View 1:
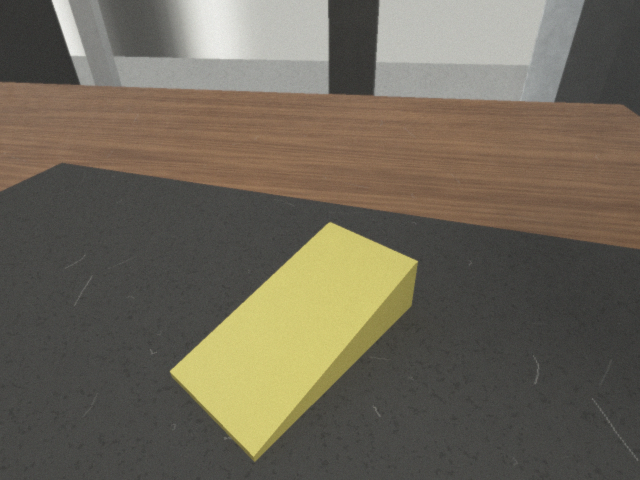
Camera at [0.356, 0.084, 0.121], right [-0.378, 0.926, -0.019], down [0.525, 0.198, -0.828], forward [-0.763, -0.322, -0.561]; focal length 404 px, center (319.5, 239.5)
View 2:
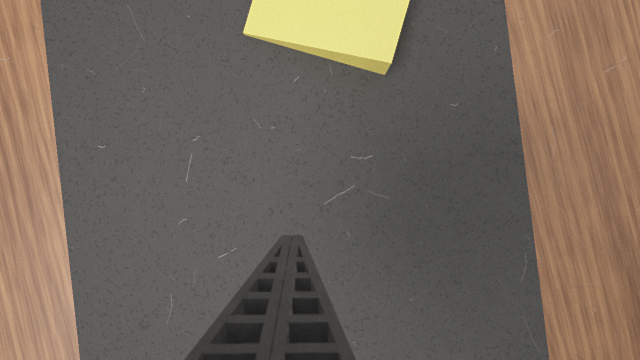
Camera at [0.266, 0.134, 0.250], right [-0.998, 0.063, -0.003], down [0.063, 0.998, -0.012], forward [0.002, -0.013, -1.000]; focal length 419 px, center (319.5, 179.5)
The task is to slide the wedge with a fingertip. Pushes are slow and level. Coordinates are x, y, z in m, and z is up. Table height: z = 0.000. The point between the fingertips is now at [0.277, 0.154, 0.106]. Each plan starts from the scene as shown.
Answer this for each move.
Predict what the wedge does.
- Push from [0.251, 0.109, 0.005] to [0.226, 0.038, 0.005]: It slides, and turns counterclockwise by about 35° (seen from above).
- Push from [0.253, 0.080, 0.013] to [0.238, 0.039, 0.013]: It slides, and turns counterclockwise by about 25° (seen from above).
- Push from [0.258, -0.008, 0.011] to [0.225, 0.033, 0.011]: It slides, and turns clockwise by about 20° (seen from above).
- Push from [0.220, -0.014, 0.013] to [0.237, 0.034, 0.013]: It slides, and turns clockwise by about 15° (seen from above).
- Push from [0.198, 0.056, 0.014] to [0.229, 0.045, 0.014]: It slides along with almost no turn.
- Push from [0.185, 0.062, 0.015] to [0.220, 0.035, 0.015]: It slides, and turns counterclockwise by about 10° (seen from above).
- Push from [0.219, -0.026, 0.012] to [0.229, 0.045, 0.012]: It slides, and turns clockwise by about 35° (seen from above).
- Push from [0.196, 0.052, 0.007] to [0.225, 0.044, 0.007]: It slides along with almost no turn.
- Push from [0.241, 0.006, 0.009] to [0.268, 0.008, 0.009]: It slides, and turns counterclockwise by about 10° (seen from above).
